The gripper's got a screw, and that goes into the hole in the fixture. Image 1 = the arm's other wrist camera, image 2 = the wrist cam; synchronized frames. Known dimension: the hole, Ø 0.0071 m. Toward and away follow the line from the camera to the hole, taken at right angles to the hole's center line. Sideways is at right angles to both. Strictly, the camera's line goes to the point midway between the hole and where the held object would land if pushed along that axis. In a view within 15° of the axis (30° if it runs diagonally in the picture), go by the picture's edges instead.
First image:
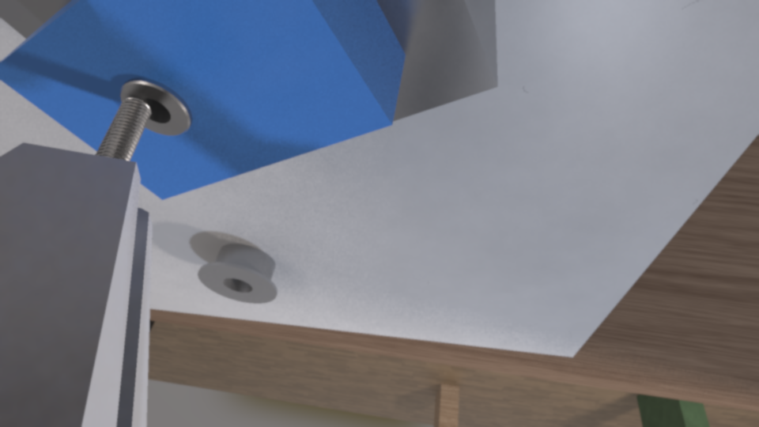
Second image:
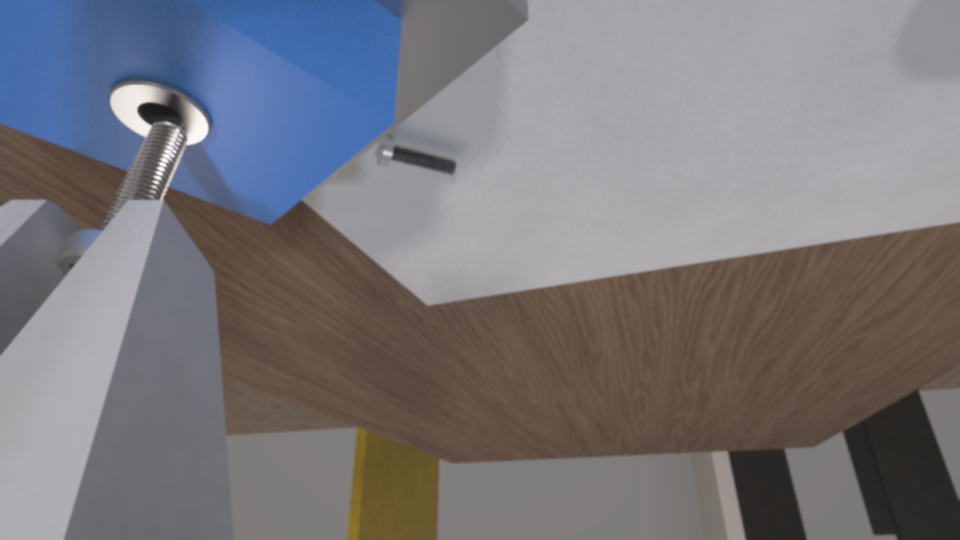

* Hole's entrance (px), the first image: (154, 111)
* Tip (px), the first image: (137, 107)
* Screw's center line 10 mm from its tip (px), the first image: (121, 139)
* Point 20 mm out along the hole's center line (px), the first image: (108, 177)
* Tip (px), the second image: (170, 133)
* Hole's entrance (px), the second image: (160, 117)
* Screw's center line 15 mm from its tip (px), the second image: (139, 197)
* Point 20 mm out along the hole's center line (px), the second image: (127, 217)
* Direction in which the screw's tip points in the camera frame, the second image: [0.00, -0.82, 0.57]
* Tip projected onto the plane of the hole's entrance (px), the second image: (170, 131)
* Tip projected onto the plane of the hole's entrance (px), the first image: (138, 105)

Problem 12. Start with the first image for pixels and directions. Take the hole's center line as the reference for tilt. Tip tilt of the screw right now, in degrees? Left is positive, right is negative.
+7.3°
